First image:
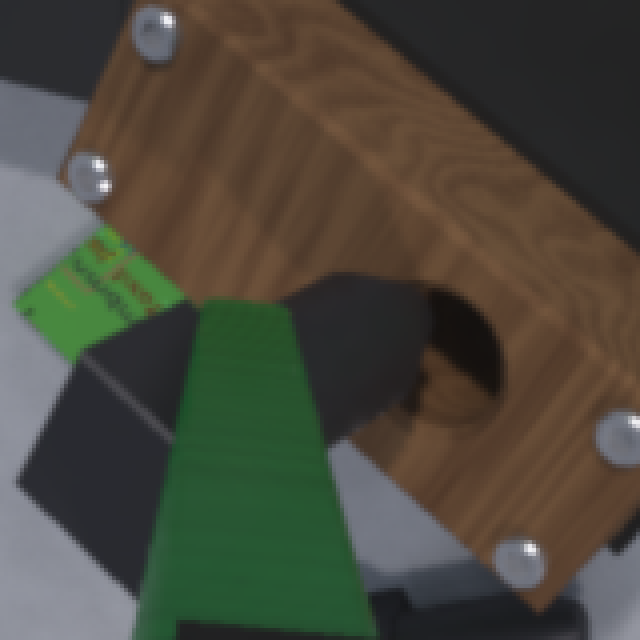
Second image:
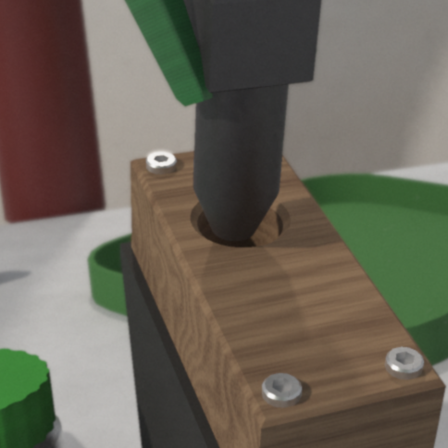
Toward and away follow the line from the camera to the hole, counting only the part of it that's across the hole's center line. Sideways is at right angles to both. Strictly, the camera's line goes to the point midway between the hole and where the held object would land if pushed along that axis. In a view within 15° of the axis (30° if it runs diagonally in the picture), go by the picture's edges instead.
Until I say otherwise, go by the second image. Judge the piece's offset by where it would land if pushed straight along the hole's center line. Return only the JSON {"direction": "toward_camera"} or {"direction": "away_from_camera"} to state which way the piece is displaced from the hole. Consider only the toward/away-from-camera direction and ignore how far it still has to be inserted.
{"direction": "toward_camera"}

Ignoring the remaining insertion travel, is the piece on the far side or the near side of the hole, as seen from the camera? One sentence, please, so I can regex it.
It is on the near side.

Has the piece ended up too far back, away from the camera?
No

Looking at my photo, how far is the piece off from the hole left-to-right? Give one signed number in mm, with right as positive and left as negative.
-1.3 mm

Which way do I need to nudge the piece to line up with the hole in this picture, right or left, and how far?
Right, 1.3 mm

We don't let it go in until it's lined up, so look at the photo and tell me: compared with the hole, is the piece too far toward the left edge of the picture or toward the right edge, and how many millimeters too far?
Toward the left edge, 1.3 mm
